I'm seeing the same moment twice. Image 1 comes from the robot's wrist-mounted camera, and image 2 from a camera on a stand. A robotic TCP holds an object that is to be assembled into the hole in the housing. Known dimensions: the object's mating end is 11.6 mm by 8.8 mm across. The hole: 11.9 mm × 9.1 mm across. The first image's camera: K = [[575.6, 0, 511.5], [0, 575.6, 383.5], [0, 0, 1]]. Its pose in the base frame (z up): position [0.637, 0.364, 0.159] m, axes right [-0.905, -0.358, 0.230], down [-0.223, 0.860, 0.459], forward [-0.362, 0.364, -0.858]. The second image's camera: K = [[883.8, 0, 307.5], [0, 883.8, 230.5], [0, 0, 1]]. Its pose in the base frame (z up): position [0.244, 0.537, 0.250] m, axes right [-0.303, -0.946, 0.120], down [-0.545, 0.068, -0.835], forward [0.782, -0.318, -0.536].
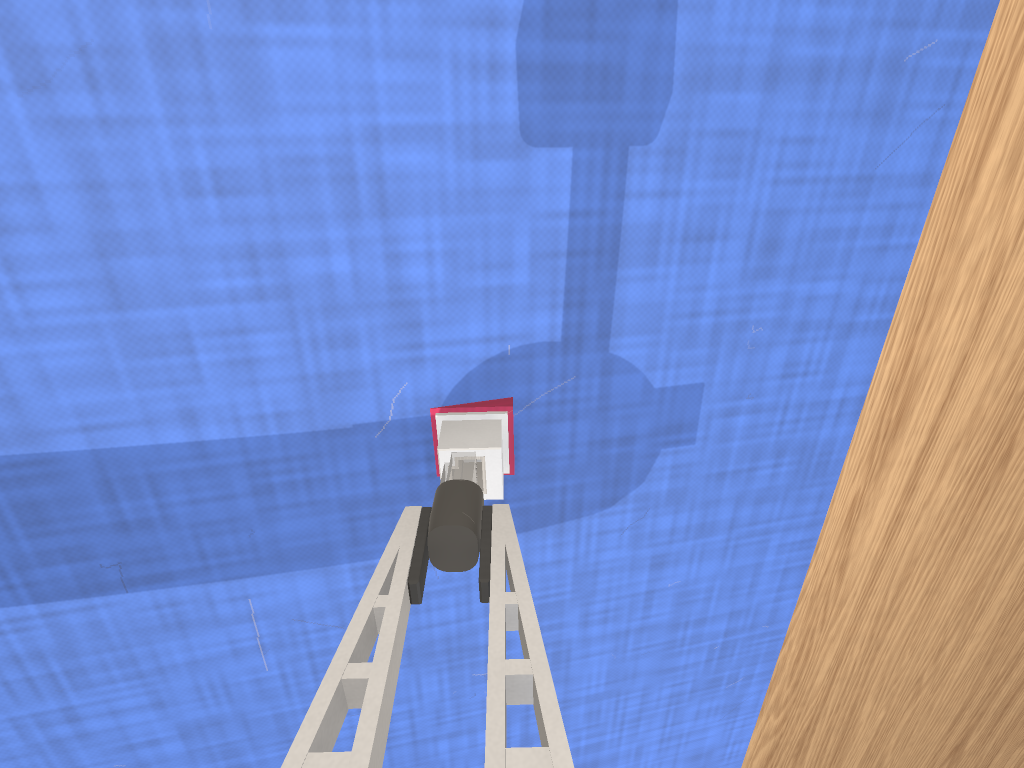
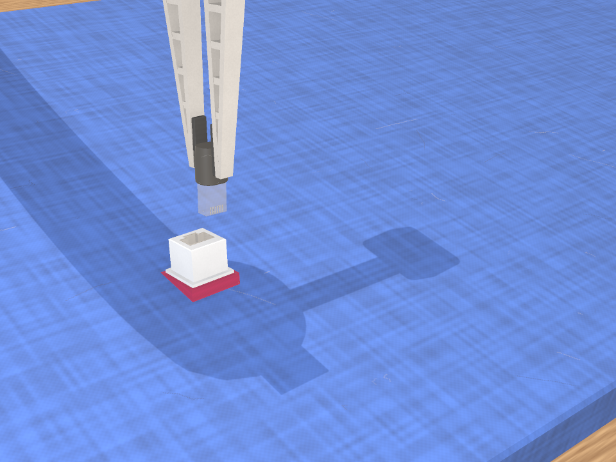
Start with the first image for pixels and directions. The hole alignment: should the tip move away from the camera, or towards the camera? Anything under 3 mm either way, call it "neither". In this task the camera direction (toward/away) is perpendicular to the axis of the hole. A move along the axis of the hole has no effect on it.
away
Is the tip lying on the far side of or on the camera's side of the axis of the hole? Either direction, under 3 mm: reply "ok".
camera's side
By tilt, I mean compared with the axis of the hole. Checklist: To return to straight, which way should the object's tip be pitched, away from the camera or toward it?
The tip should be pitched 3° toward the camera.
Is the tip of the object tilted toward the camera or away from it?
away
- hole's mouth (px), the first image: [471, 475]
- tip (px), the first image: [465, 469]
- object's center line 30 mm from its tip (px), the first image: [454, 541]
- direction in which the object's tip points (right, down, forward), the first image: [0.01, -0.42, 0.91]
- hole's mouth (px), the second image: [197, 238]
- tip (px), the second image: [212, 212]
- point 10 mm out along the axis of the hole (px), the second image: [195, 218]
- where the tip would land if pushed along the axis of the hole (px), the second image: [214, 232]
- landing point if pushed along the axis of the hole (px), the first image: [467, 448]
